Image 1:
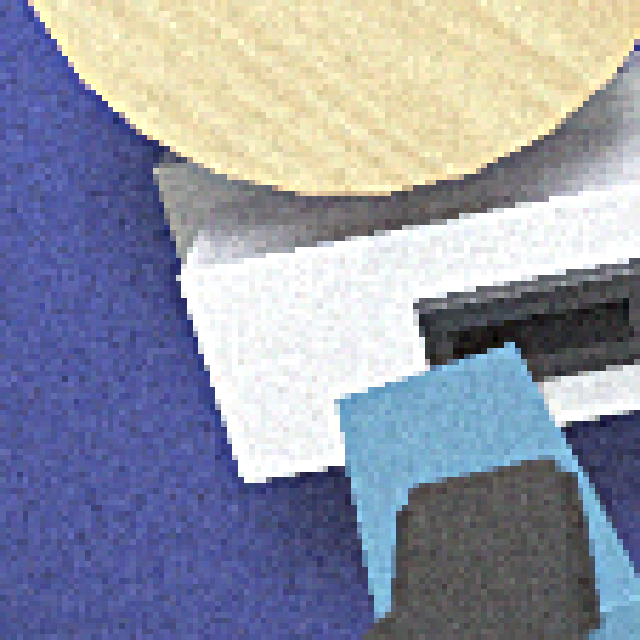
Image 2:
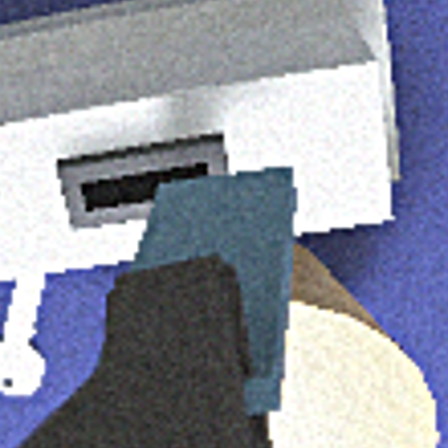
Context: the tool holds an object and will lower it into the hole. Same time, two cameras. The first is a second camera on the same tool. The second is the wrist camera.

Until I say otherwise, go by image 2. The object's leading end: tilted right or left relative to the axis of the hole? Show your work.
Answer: Leading end at (228, 188)
20 mm back along its center line: (217, 241)
If it were straight, that would be at (233, 239)
The difference has a component of 16.0 px left
At about 5.94 px/mm, that's 16.0 / 5.94 = 2.7 mm
Its tail end leans asin(2.7 / 20) = 8° that way, so its leading end points right
Final answer: Right
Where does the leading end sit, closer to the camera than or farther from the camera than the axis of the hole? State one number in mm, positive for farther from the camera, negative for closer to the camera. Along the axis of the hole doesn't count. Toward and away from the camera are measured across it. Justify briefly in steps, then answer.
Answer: Image 2: leading end at (228, 188), hole at (145, 187)
Image 1: leading end at (430, 390), hole at (542, 335)
Let g be the gap along the axis, d the offset away from image 2's camera, and s the offset to the right in image 2
s ≈ 15.9 mm
In image 2 it looks -1.3 mm out along the axis: 0.43 g + 0.9 d - 0.09 s = -1.3
In image 1 it looks 4.1 mm out along the axis: 0.41 g - 0.89 d - 0.19 s = 4.1
Solving: g = 8.7 mm, d = -4.0 mm
Final answer: -4.0
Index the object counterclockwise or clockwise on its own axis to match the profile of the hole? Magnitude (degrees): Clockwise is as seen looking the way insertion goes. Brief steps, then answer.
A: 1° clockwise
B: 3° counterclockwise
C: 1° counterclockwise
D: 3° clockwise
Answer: Across its leading end, its midline runs from (163, 197) to (294, 178)
Matched to the hole, that would run from (163, 194) to (295, 181)
So it's rolled about 3° counterclockwise
Final answer: D
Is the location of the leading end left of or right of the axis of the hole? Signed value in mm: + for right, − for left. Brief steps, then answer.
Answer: Leading end at (228, 188), hole at (145, 187)
Gap along the axis ≈ 8.7 mm
Pushed straight in, it lands at (226, 168)
Its miss has a component of 81.1 px right
Scale that way ≈ 5.1 px/mm
Offset = 81.1 / 5.1 = 15.9 mm
Final answer: 15.9
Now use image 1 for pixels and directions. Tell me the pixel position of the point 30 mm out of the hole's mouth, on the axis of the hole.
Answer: (563, 434)
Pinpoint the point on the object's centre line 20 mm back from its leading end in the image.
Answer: (453, 456)
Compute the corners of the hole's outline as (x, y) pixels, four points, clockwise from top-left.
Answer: (448, 331), (628, 298), (634, 339), (457, 372)
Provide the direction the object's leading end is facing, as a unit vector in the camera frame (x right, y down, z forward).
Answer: [-0.16, -0.47, 0.87]
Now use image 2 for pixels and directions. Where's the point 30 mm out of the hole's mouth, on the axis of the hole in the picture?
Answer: (138, 263)
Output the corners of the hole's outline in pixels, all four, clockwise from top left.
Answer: (79, 183), (206, 162), (212, 191), (86, 212)
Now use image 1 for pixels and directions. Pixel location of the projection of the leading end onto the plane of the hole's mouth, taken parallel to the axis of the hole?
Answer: (429, 363)
